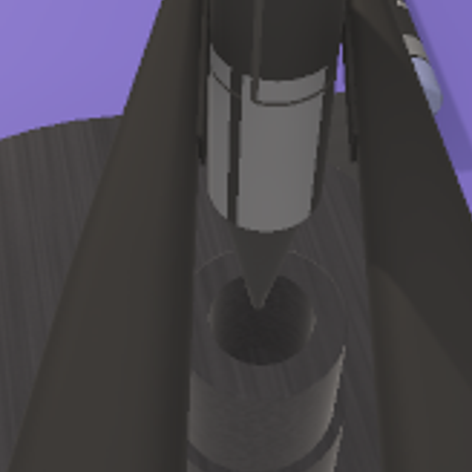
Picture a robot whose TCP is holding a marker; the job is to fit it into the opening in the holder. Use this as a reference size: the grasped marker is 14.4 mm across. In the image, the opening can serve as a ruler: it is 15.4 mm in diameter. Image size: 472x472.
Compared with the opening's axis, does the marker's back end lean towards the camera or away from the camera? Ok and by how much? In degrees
0.3 degrees away
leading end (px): [257, 305]
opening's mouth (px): [262, 317]
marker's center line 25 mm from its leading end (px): [264, 197]
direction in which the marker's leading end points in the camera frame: [-0.09, 0.72, 0.69]
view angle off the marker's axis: 32.3 degrees
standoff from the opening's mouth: 3.6 mm
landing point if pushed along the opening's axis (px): [256, 318]
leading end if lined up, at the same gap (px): [263, 303]
